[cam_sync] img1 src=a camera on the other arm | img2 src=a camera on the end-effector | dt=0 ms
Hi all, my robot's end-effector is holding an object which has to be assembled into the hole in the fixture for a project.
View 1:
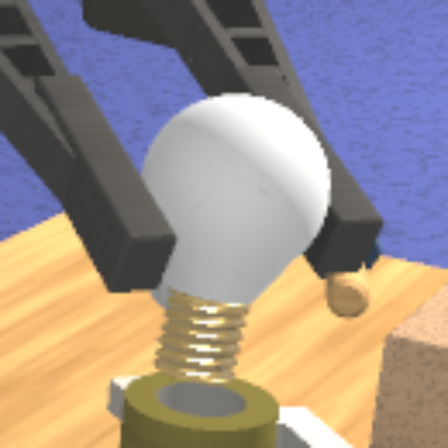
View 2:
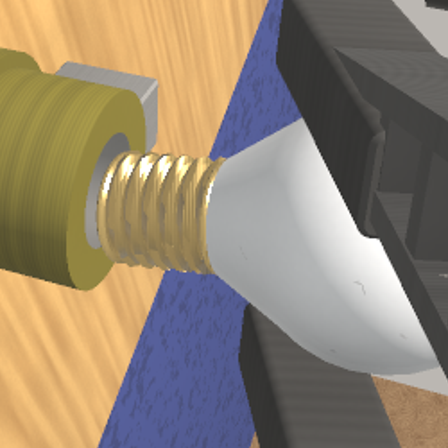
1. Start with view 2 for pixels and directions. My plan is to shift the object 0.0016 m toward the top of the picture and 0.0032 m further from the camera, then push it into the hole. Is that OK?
No. Tilt the object's back end 7° toward the bottom of the picture and 9° further from the camera, pivoting on its leading end. Then make that move, and push it straight in.
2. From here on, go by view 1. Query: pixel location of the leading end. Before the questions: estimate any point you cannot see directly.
[192, 374]
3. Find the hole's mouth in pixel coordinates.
[201, 399]
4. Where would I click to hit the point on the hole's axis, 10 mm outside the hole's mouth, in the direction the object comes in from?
[207, 342]
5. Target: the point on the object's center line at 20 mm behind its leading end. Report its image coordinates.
[218, 257]
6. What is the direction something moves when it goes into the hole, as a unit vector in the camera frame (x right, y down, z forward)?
[-0.04, 0.94, 0.34]
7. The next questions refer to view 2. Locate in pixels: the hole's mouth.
[108, 190]
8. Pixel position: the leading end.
[120, 207]
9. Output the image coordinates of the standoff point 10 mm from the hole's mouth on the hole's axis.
[185, 208]
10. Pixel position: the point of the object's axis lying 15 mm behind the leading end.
[237, 218]
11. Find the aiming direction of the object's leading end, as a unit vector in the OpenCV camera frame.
[-0.88, -0.06, 0.47]
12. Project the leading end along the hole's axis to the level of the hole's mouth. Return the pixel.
[97, 201]
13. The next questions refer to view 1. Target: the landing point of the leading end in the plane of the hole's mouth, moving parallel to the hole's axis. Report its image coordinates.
[190, 391]
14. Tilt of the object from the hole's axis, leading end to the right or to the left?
Left
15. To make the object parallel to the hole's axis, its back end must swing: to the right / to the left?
Left
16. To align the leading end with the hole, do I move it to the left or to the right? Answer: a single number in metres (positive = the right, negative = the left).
0.0019
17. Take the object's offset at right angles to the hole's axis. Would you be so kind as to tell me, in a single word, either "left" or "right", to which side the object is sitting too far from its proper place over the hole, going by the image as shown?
left
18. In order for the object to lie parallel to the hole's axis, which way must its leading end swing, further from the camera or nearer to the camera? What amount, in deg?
9° further
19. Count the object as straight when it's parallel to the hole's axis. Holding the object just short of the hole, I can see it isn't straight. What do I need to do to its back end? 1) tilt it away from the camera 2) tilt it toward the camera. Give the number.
2
